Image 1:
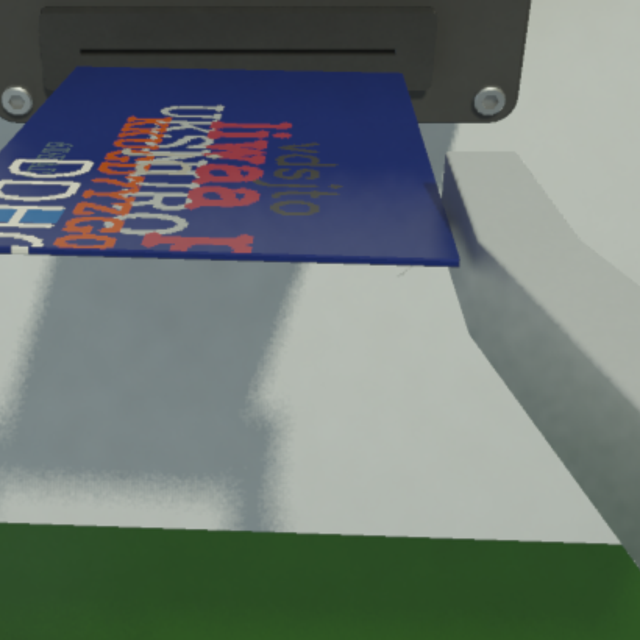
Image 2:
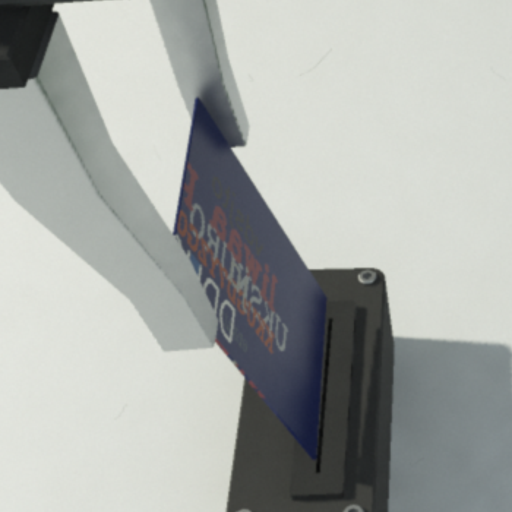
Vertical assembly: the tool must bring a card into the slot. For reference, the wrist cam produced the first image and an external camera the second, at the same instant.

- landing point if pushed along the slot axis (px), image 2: [324, 391]
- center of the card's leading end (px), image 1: [238, 72]
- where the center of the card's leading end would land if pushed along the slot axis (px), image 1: [238, 51]
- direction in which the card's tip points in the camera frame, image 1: [0.06, -0.32, 0.95]
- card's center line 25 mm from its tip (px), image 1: [227, 108]
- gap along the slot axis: 0.0081 m
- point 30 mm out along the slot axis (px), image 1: [238, 135]
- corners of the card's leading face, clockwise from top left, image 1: [85, 66], [393, 72], [393, 77], [85, 71]
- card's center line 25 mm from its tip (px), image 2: [286, 328]
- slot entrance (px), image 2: [324, 391]
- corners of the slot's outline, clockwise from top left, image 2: [328, 320], [332, 320], [320, 469], [315, 469]
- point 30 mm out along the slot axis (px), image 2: [310, 328]
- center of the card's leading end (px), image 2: [320, 375]
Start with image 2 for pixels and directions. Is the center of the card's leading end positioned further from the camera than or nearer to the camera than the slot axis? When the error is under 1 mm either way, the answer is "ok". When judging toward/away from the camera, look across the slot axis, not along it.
ok
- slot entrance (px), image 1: [238, 52]
